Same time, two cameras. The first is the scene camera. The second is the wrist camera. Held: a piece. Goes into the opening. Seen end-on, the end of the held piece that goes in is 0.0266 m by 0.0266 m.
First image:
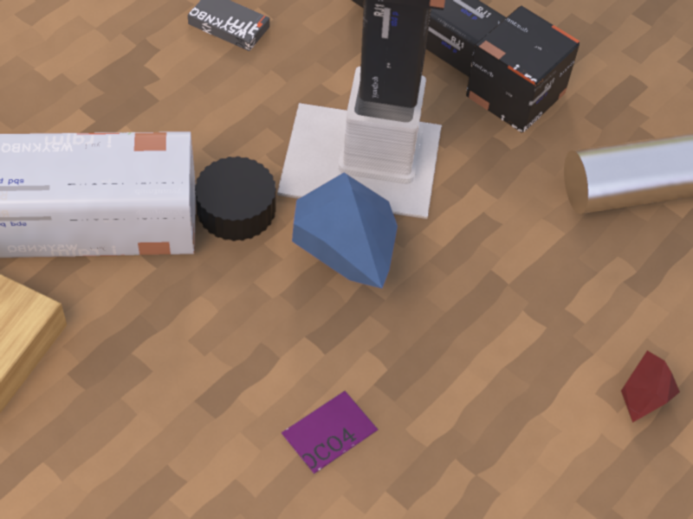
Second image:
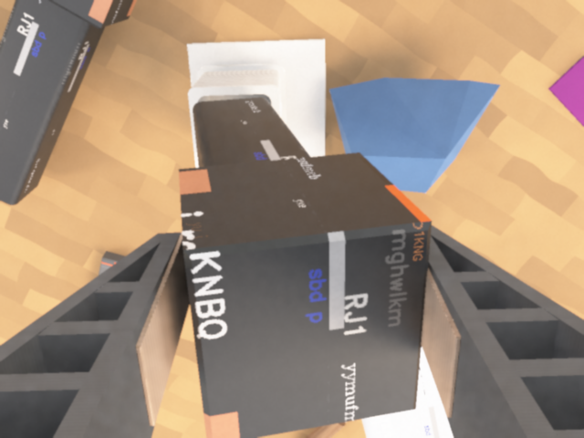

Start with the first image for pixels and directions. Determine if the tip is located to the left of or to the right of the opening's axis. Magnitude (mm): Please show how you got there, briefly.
Tip at (391, 80), opening at (386, 96)
Gap along the axis ≈ 11.6 mm
Pushed straight in, it lands at (389, 97)
Its miss has a component of 2.9 px to the right
Scale that way ≈ 2.16 px/mm
Offset = 2.9 / 2.16 = 1.3 mm
Answer: right, 1.3 mm
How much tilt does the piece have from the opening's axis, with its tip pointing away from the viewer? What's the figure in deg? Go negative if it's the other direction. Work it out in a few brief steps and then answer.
If it were straight, the piece would be seen about 43° from end-on
It's seen about 32° from end-on
Its back end leans 43 - 32 = 11° toward the viewer, so its tip points away from the viewer
Answer: 11
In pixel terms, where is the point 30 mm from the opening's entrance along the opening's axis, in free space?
(391, 51)
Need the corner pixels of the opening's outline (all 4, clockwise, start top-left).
(362, 71), (419, 79), (412, 123), (353, 114)
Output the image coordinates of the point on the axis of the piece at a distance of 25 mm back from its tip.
(394, 50)
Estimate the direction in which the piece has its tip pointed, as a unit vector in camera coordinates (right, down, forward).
[-0.01, 0.39, 0.92]
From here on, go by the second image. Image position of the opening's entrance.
(236, 131)
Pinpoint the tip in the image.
(233, 136)
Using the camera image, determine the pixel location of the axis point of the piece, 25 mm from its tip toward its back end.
(241, 157)
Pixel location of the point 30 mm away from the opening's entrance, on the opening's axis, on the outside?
(228, 155)
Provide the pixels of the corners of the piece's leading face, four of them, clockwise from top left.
(194, 103), (266, 98), (269, 166), (201, 173)
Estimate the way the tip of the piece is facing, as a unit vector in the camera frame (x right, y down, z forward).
[-0.20, -0.40, 0.89]
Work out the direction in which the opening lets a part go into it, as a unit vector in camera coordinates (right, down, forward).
[-0.01, -0.41, 0.91]
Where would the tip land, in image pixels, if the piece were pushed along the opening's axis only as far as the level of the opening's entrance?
(236, 127)
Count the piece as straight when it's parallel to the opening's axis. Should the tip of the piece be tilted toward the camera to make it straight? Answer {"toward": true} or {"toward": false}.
{"toward": true}
